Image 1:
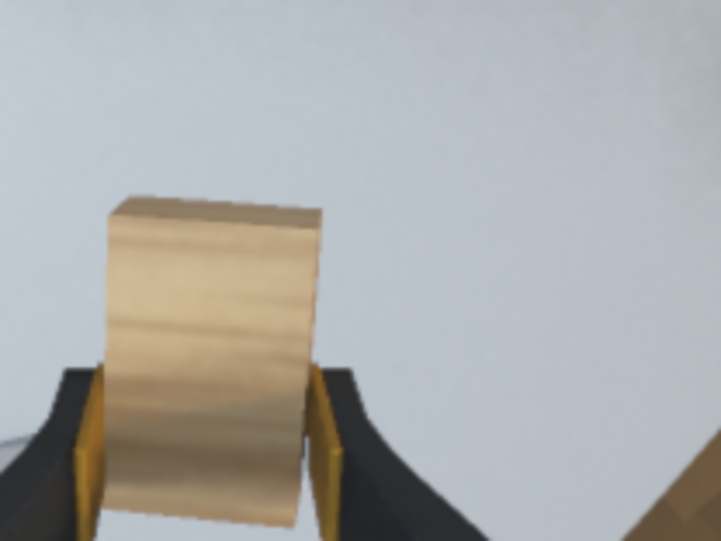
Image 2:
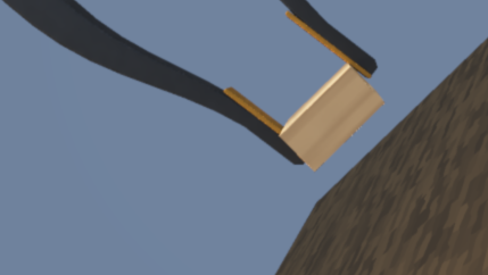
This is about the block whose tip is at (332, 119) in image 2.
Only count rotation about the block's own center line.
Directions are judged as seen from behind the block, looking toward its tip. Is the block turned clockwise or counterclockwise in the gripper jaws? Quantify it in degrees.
counterclockwise, 8°
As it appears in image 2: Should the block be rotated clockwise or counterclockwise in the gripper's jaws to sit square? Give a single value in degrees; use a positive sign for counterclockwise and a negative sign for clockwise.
8
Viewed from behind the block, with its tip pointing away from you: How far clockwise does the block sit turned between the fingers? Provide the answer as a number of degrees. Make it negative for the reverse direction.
-8
